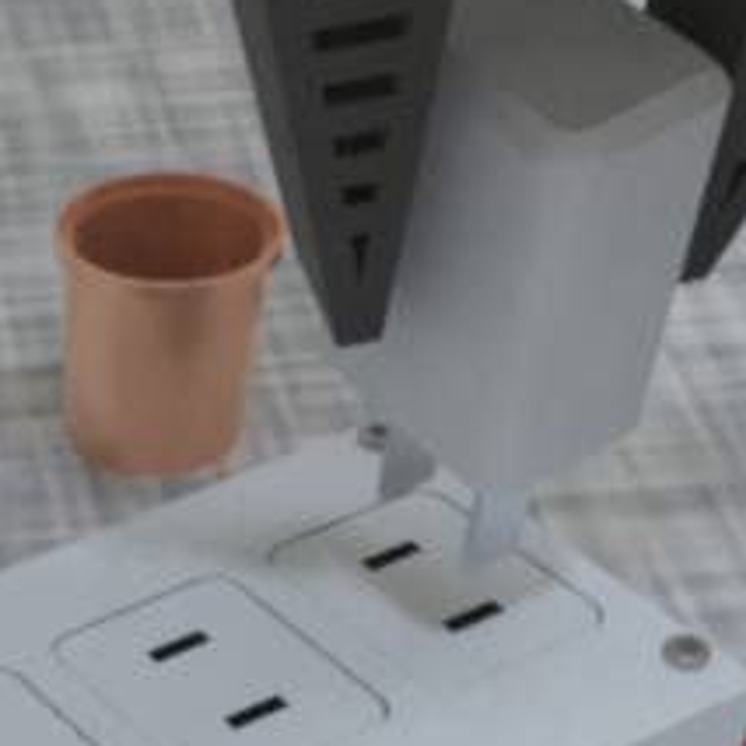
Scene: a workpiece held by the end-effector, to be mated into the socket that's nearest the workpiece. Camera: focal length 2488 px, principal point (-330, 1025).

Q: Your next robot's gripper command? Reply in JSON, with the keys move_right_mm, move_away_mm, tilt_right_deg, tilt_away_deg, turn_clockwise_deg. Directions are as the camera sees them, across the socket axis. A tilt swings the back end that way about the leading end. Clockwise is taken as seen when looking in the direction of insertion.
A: {"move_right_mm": -0.2, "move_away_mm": 0.2, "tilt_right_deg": -1, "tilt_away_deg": 10, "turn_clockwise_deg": 0}

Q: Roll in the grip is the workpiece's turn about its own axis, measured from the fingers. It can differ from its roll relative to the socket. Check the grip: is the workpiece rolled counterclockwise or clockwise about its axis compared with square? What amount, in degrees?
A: 22 deg counterclockwise

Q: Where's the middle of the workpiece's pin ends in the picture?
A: (445, 524)

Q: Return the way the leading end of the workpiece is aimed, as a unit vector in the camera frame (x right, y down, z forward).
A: [0.11, 0.55, 0.83]

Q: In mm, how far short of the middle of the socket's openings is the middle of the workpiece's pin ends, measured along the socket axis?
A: 7.8 mm

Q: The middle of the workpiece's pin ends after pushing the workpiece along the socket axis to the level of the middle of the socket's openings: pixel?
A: (433, 586)
